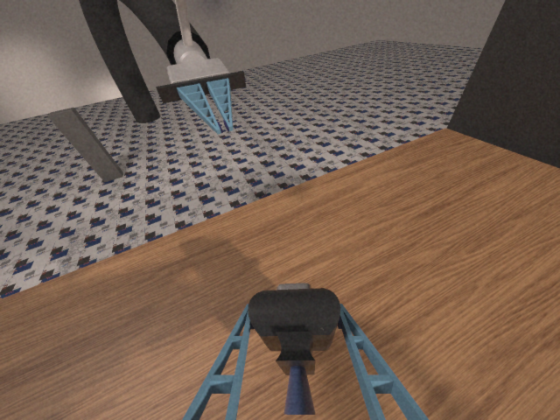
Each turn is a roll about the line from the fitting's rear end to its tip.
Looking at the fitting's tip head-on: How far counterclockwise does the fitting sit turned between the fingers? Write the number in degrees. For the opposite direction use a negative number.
-6
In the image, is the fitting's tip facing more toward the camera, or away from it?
Away
